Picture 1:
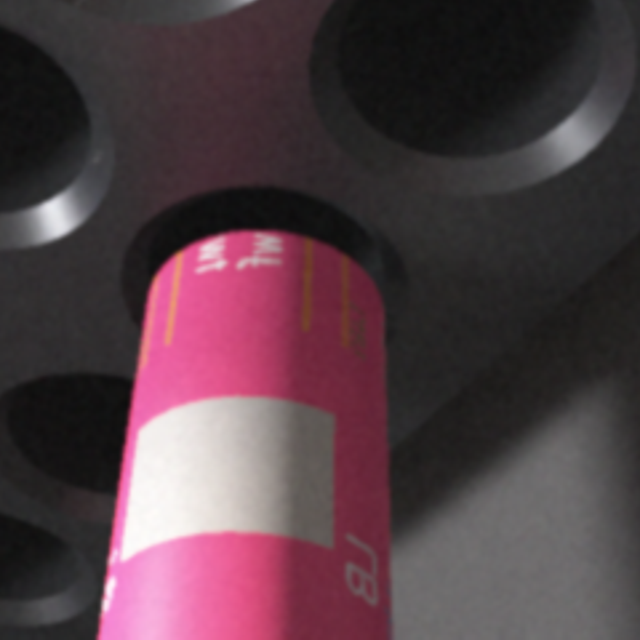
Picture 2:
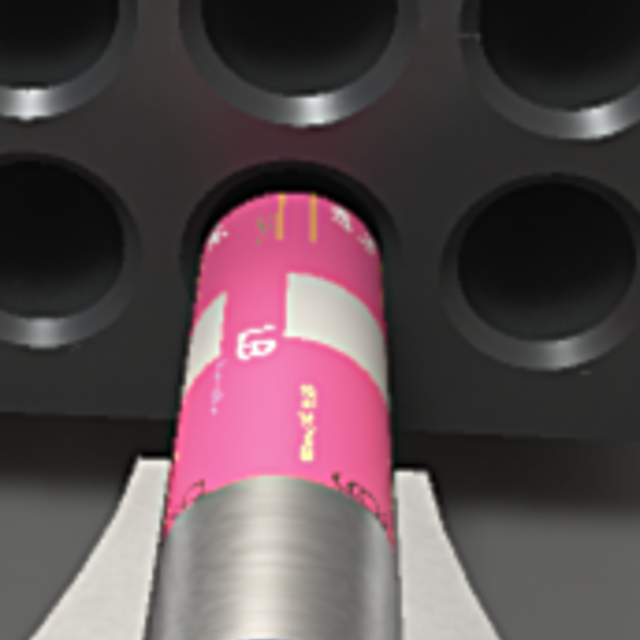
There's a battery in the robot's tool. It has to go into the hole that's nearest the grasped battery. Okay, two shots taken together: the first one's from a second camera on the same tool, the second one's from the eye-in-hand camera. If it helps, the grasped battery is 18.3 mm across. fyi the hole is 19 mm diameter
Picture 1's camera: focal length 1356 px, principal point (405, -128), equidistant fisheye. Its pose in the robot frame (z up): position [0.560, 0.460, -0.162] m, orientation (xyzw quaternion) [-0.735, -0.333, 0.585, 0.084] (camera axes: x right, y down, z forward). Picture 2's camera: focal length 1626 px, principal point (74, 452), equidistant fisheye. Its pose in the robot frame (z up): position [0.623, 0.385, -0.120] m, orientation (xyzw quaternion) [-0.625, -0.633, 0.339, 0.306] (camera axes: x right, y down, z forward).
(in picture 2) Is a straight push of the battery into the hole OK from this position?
Yes. It's lined up and straight, so slide it straight in.
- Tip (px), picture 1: (266, 312)
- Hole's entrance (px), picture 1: (264, 293)
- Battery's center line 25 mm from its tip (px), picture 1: (250, 581)
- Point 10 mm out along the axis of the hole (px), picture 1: (258, 388)
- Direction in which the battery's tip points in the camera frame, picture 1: [-0.03, -0.47, 0.88]
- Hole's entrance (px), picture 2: (291, 261)
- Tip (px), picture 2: (291, 273)
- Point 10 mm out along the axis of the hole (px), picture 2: (289, 311)
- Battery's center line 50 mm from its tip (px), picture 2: (276, 597)
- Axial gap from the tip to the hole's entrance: 2.1 mm
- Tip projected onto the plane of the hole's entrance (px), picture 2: (291, 263)
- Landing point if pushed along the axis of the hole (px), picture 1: (267, 293)

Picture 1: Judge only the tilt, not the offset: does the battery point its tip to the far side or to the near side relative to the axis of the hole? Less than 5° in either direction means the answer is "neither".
neither

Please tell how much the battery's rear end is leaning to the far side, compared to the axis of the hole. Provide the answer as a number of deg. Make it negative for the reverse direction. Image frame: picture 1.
0
